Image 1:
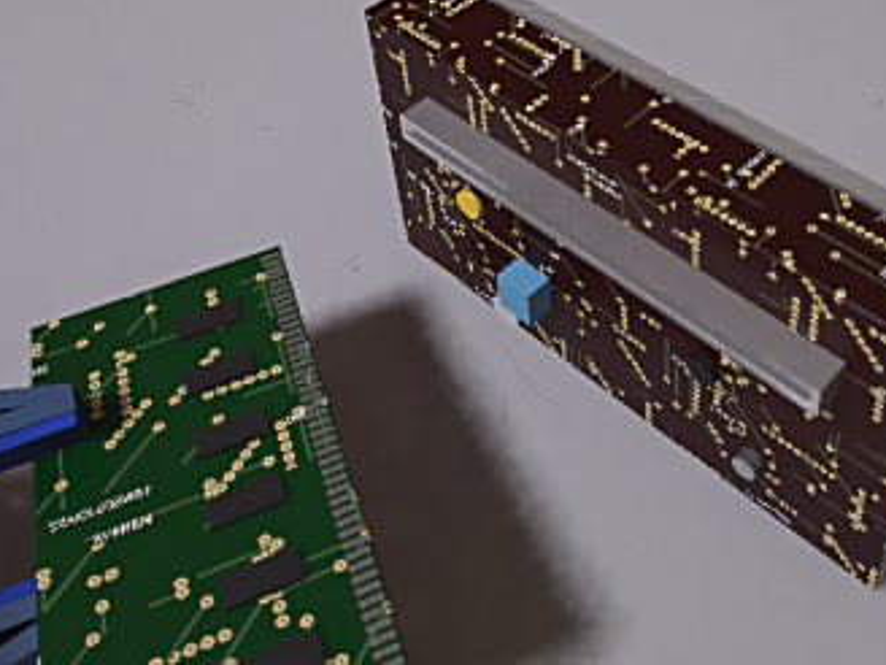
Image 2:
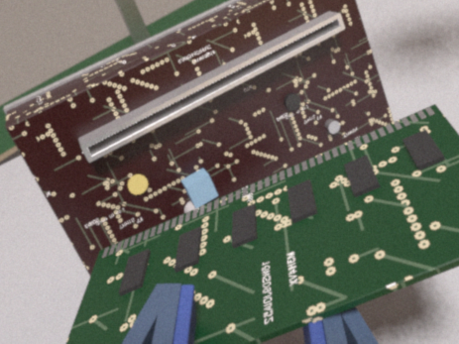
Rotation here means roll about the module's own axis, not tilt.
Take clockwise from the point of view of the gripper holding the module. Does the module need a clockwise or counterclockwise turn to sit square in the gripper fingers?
clockwise

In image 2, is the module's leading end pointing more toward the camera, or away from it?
away

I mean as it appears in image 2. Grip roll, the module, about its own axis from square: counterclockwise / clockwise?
counterclockwise

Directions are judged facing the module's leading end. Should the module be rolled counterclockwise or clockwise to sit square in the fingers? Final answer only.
counterclockwise
